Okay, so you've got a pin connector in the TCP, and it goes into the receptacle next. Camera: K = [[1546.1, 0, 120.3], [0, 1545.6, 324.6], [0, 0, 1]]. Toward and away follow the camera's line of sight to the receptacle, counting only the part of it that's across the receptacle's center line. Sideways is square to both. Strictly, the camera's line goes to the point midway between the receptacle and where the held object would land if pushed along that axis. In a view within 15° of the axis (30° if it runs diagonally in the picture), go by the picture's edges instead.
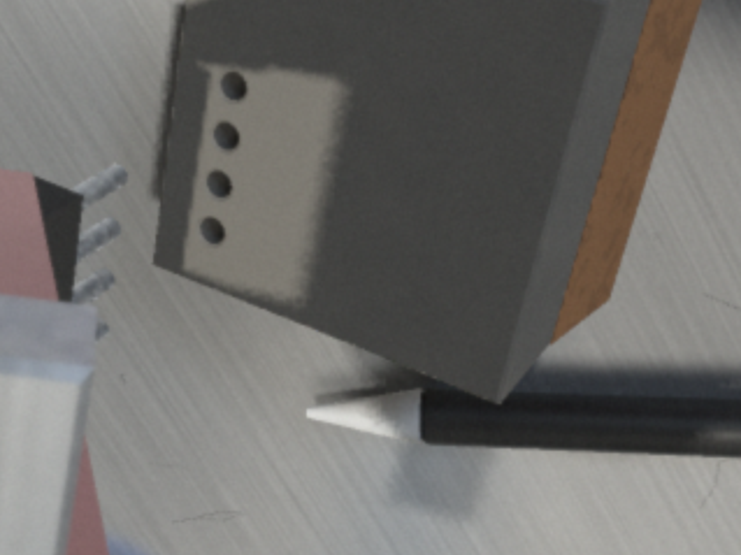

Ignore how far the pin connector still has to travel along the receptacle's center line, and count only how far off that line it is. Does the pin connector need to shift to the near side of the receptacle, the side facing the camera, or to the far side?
near
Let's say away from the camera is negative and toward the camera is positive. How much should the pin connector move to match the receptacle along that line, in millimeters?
+3.5 mm
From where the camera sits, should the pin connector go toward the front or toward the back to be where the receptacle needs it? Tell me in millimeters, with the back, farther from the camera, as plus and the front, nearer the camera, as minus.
-3.5 mm
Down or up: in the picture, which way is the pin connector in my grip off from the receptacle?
down
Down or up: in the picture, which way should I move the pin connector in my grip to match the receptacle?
up
